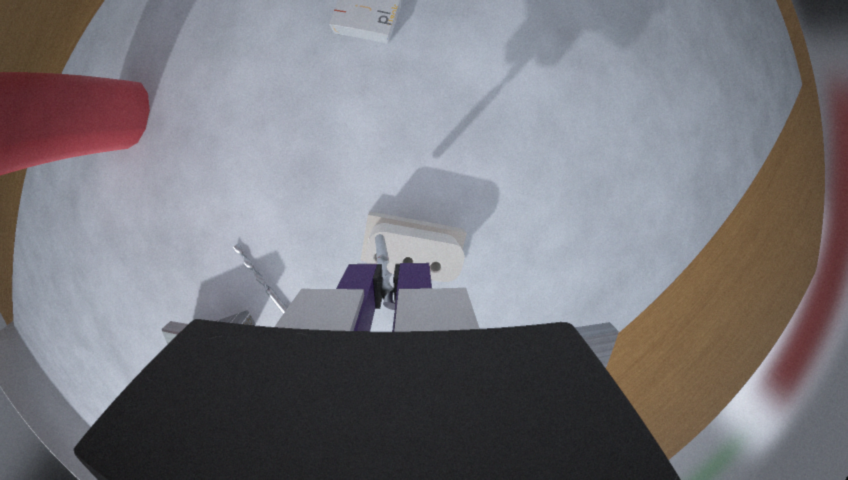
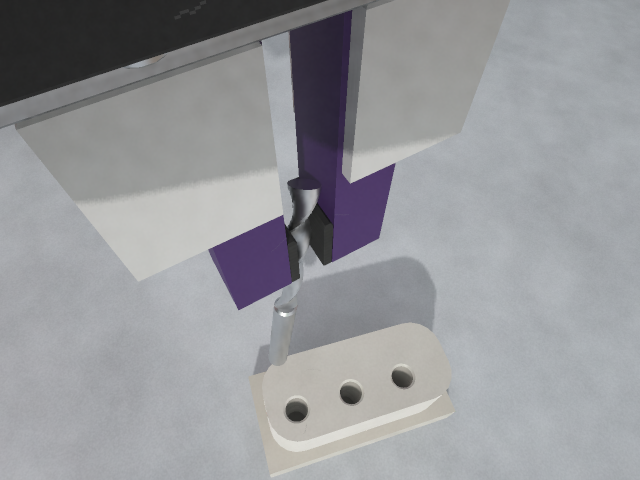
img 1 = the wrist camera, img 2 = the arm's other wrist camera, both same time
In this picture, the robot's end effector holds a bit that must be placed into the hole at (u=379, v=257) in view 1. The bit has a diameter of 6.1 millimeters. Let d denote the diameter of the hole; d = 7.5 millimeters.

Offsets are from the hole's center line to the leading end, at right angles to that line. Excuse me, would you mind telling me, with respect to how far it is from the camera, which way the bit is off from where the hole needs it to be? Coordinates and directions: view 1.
Too near the camera

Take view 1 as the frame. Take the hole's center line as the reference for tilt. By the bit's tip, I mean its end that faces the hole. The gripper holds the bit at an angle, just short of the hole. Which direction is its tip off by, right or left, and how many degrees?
Left, 5.0 degrees

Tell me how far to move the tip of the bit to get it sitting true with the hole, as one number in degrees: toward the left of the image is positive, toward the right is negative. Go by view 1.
-5.0°

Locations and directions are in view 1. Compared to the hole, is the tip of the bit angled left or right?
Left.
